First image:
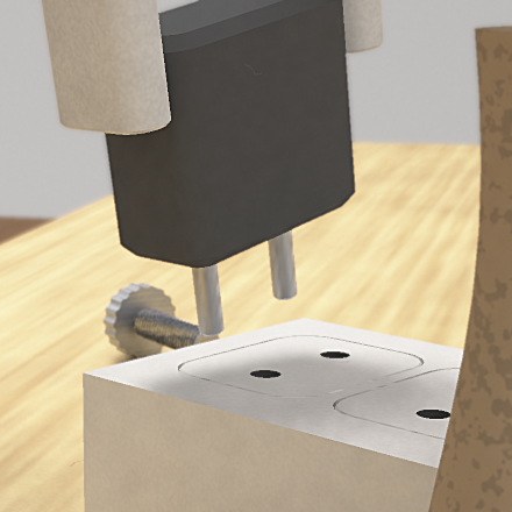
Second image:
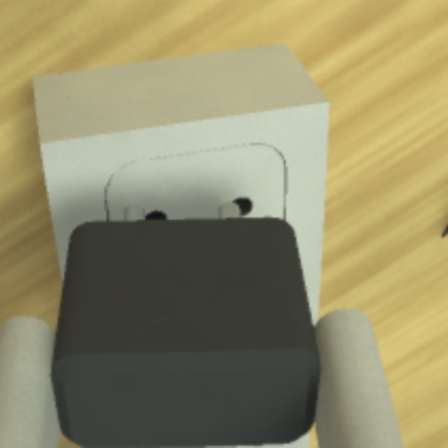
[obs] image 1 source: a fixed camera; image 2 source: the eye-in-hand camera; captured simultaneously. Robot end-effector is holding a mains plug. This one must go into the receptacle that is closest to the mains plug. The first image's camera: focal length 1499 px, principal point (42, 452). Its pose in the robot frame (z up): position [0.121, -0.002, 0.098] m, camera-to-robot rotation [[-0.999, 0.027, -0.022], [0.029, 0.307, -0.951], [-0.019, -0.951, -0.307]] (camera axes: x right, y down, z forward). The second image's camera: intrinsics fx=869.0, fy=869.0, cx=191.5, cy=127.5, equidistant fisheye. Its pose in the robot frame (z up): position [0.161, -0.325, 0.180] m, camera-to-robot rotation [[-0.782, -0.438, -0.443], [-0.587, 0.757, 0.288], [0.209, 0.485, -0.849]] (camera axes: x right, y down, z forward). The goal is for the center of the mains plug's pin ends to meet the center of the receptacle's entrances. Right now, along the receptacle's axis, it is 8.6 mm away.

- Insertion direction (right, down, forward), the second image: [-0.21, -0.49, 0.85]

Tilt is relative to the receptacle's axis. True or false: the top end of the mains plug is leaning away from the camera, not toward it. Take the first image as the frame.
False
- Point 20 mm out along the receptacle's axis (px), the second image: (220, 271)
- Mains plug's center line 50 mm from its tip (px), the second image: (186, 396)
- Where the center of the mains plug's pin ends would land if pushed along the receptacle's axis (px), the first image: (248, 361)
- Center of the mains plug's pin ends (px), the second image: (181, 210)
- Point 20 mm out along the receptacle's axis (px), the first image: (305, 252)
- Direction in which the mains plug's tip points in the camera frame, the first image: [0.16, 0.89, 0.42]
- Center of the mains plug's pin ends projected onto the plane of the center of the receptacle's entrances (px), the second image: (173, 187)
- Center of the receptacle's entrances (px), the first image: (301, 364)

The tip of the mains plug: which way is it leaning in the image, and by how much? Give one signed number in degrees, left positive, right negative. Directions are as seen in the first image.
-7°
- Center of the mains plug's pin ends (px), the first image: (249, 314)

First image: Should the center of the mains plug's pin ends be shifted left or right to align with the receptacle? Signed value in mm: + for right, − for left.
+9.3

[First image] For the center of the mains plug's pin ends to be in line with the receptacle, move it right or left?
Right
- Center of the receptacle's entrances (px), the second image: (198, 213)
